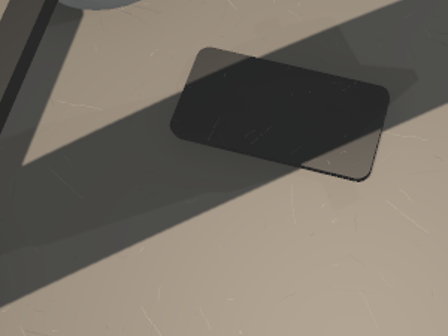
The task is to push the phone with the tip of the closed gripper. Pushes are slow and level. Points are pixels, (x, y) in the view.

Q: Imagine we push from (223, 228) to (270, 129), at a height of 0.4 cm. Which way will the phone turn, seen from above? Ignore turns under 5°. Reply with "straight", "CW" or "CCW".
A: straight
